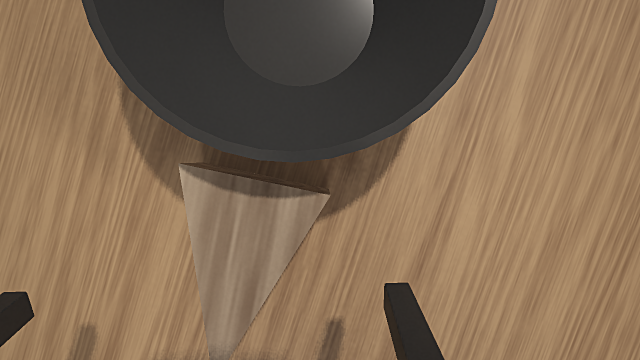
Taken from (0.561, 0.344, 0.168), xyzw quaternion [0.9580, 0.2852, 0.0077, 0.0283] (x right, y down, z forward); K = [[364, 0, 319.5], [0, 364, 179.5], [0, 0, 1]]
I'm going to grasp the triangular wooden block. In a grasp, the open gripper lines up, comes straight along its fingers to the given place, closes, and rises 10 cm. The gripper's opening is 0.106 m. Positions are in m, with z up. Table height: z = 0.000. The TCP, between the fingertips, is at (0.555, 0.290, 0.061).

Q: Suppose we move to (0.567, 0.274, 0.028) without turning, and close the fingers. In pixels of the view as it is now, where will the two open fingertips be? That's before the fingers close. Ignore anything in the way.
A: (102, 321) and (372, 314)

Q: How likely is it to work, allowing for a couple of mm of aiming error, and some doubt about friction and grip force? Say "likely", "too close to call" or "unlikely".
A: too close to call

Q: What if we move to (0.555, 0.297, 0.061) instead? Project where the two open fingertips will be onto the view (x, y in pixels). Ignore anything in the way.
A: (42, 285) and (396, 277)

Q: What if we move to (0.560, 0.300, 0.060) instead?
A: (64, 285) and (415, 277)

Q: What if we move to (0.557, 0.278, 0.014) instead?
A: (107, 286) and (352, 280)

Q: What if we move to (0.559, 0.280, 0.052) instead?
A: (46, 324) and (371, 317)

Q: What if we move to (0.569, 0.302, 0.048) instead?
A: (115, 282) and (430, 275)
